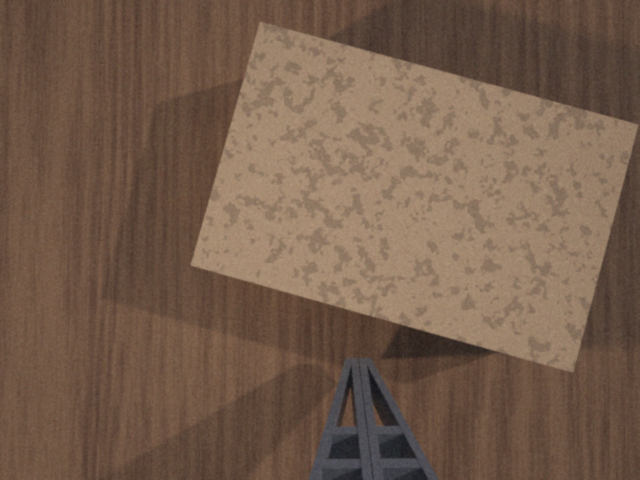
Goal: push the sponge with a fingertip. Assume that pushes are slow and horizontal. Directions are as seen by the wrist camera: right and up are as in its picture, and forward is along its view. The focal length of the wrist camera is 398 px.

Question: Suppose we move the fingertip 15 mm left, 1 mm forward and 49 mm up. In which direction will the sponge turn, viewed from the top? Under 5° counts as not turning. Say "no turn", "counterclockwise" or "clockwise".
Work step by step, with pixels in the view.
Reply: The push goes from [357, 369] to [305, 206].
In the view, it goes mostly up.
The center of mass is at [403, 201].
The push's line passes left of the center of mass.
Pushing up, left of the center of mass, turns it clockwise.
Answer: clockwise
